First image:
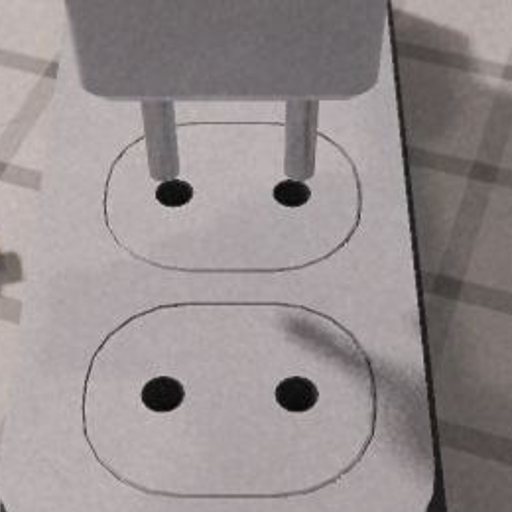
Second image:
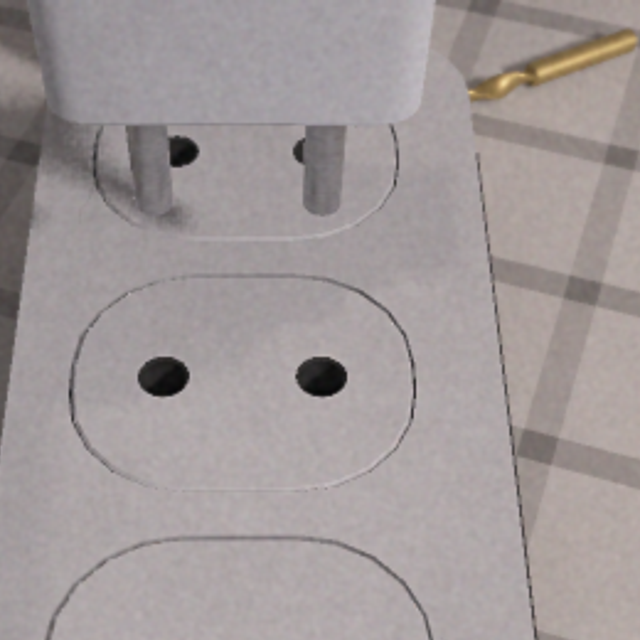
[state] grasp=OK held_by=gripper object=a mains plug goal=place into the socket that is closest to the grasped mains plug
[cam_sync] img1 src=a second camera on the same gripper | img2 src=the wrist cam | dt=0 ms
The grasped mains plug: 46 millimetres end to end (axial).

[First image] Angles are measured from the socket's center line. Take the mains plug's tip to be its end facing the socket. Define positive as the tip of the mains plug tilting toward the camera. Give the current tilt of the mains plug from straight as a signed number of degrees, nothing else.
2.7
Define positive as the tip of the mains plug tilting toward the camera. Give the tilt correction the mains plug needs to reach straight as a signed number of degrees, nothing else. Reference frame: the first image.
-2.7
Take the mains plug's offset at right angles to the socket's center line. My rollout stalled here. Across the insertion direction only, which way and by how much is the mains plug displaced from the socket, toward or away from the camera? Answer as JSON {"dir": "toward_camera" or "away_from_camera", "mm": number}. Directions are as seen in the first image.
{"dir": "toward_camera", "mm": 12.1}
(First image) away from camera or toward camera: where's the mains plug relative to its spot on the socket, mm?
toward camera, 12.1 mm
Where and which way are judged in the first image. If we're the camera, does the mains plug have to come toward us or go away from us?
away from us
